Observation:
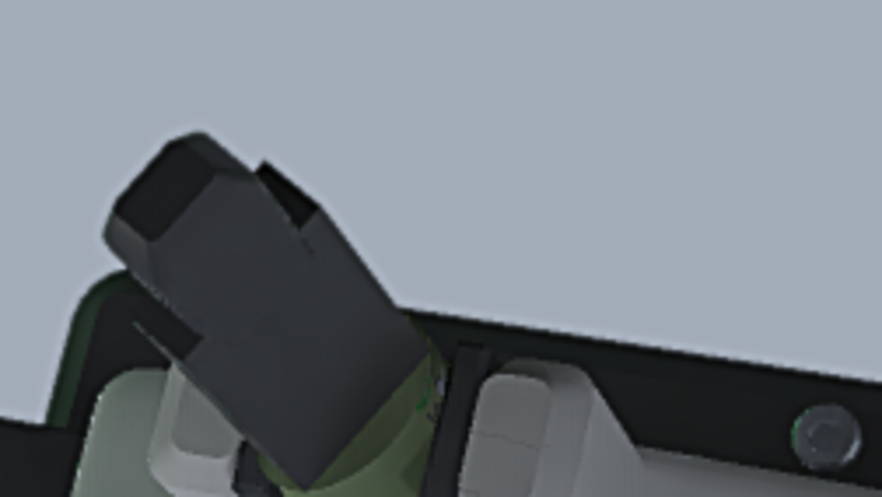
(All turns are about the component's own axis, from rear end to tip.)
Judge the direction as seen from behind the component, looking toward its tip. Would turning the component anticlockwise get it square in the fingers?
no

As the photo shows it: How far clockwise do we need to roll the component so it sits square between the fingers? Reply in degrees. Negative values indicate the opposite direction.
-29

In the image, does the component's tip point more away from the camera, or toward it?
toward

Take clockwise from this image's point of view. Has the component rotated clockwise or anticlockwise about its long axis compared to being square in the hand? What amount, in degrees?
29° clockwise
